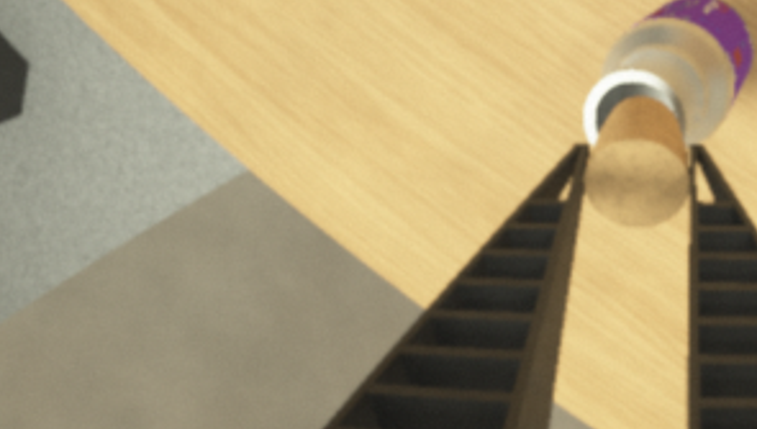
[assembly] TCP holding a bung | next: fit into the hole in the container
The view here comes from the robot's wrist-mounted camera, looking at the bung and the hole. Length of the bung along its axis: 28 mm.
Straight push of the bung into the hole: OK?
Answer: Not yet. Tilt the bung's rear end 10 degrees left and 12 degrees toward the top of the picture, pivoting on its leading end. Shift the bung 5.0 mm left and 2.2 mm toward the bottom of the picture. Then slide it straight in.

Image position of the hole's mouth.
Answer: [634, 122]

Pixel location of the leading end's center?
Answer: [642, 127]

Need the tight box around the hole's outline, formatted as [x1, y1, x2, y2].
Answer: [593, 80, 677, 162]

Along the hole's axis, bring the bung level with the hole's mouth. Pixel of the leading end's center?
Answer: [652, 115]

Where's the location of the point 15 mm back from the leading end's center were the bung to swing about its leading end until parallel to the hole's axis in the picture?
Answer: [628, 145]
